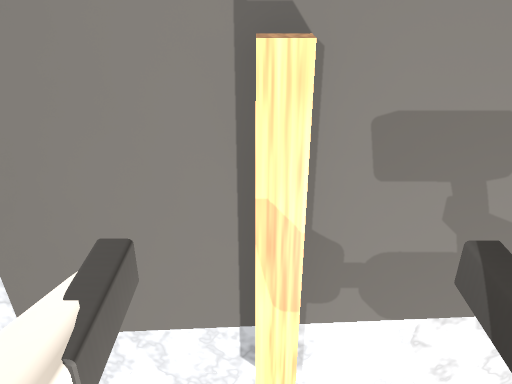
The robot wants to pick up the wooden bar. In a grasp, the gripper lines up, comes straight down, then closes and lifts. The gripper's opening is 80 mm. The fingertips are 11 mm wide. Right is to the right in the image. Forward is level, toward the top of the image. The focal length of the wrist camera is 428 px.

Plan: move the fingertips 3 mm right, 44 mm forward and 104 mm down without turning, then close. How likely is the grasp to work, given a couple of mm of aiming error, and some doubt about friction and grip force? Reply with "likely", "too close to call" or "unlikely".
likely

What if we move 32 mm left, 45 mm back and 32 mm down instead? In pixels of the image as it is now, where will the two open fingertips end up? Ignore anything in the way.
(87, 310) and (307, 311)

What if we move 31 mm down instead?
(161, 202) and (416, 204)

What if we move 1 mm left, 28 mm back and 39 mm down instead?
(171, 260) and (394, 261)

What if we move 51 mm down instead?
(173, 177) and (398, 178)
